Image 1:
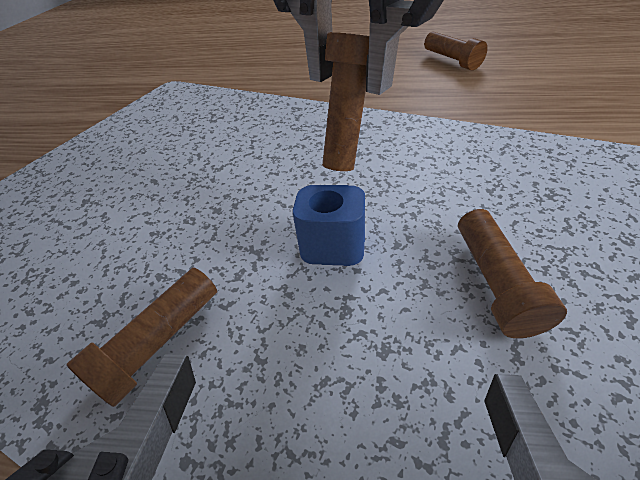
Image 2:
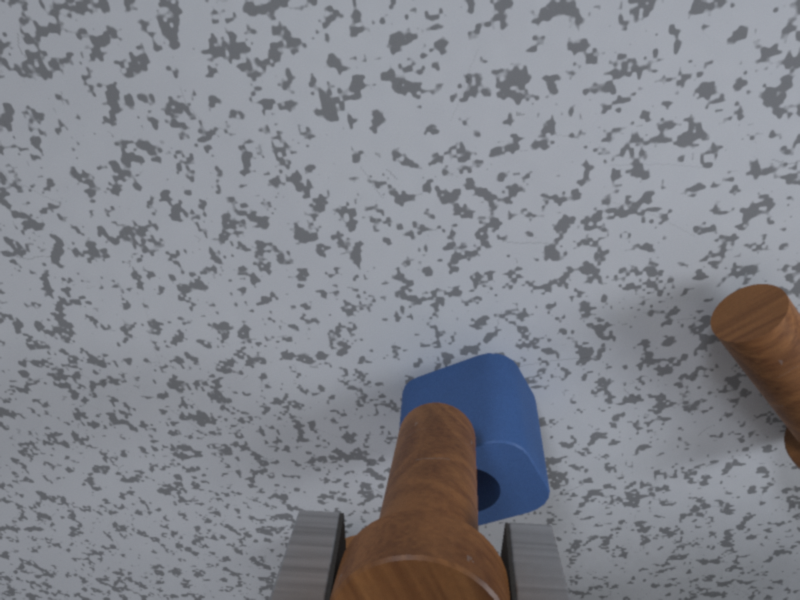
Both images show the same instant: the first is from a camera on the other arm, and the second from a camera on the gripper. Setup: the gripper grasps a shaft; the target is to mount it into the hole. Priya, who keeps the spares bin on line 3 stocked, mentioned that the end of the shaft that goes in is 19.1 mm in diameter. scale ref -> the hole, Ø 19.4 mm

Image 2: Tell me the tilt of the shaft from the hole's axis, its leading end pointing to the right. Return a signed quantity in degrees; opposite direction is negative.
1
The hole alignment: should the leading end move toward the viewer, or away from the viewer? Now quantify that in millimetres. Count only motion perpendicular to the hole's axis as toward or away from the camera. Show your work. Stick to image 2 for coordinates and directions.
Image 2: leading end at [436, 438], hole at [465, 490]
Image 1: leading end at [338, 166], hole at [326, 201]
Let g be the gap along the axis, d the offset away from image 2's camera, and s the offset to the right in image 2
s ≈ -7.4 mm
In image 2 it looks -12.5 mm out along the axis: 0.78 g + 0.62 d + 0.02 s = -12.5
In image 1 it looks 19.8 mm out along the axis: 0.77 g - 0.52 d - 0.37 s = 19.8
Solving: g = 4.7 mm, d = -25.8 mm
Final answer: 25.8 mm away
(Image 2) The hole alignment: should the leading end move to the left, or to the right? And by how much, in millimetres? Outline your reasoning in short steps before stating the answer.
Leading end at [436, 438], hole at [465, 490]
Gap along the axis ≈ 4.7 mm
Pushed straight in, it lands at [437, 424]
Its miss has a component of 28.0 px to the left
Scale that way ≈ 3.77 px/mm
Offset = 28.0 / 3.77 = 7.4 mm
Final answer: 7.4 mm right
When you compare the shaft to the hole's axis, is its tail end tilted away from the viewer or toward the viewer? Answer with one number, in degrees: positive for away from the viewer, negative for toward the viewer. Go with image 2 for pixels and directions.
-22
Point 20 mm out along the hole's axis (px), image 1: [323, 171]
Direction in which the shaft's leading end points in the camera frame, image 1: [-0.10, 0.89, 0.45]
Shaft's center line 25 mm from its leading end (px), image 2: [431, 490]
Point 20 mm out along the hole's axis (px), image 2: [466, 555]
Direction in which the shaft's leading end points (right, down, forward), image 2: [0.11, -0.23, 0.97]
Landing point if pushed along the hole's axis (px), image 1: [338, 173]
